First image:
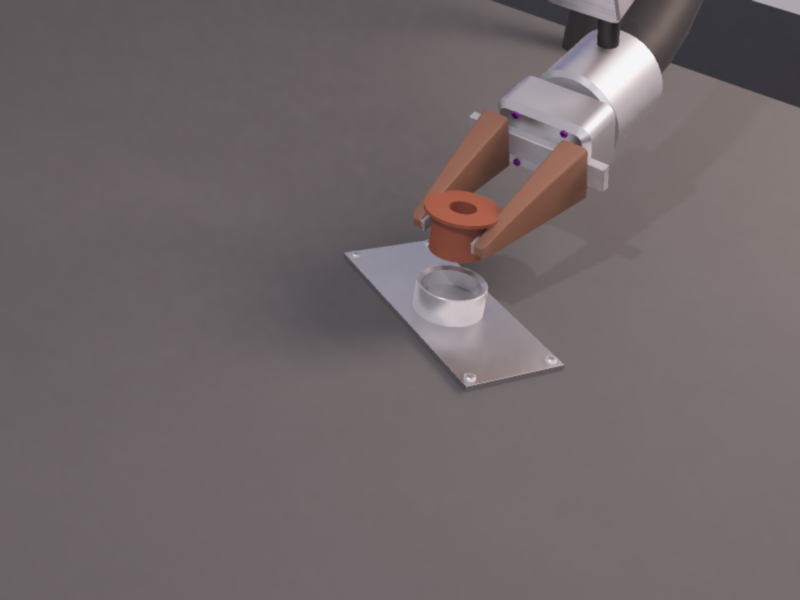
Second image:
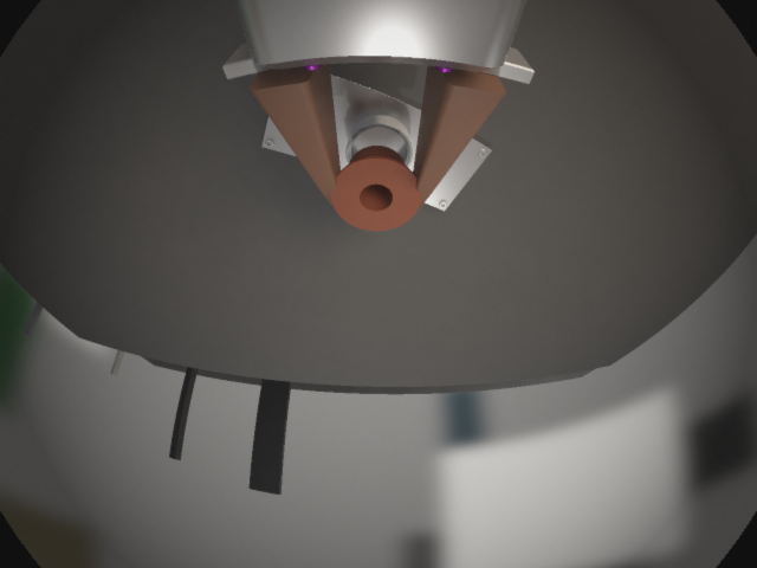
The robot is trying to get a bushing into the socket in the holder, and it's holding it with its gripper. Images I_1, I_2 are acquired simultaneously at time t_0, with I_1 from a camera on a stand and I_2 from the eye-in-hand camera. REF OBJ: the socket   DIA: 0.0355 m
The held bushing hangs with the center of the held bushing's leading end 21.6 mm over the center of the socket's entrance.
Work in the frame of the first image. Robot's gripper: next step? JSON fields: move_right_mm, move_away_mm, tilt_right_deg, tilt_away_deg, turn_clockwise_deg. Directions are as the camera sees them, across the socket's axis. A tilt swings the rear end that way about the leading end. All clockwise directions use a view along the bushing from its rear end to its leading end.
{"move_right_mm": 1.0, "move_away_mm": -0.7, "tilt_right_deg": 0, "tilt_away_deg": 0, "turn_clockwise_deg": 0}
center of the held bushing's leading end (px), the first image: (456, 249)
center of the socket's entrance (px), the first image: (452, 282)
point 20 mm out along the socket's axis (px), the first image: (457, 252)
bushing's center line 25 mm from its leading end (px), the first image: (462, 210)
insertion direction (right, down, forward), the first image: [-0.12, 0.85, 0.52]
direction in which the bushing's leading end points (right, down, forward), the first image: [-0.12, 0.85, 0.51]
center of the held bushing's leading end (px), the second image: (376, 171)
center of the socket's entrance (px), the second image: (379, 154)
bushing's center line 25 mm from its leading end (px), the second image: (376, 196)
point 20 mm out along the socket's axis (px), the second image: (379, 169)
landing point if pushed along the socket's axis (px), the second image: (377, 154)
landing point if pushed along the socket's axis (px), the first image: (450, 281)
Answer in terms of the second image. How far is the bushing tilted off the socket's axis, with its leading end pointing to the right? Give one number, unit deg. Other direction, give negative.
0
